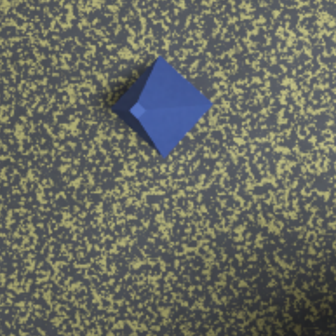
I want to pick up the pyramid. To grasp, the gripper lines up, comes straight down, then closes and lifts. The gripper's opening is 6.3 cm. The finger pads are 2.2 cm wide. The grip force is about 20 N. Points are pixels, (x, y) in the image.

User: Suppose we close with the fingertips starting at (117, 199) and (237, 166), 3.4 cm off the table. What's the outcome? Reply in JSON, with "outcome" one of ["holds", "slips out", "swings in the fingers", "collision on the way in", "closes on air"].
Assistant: {"outcome": "closes on air"}
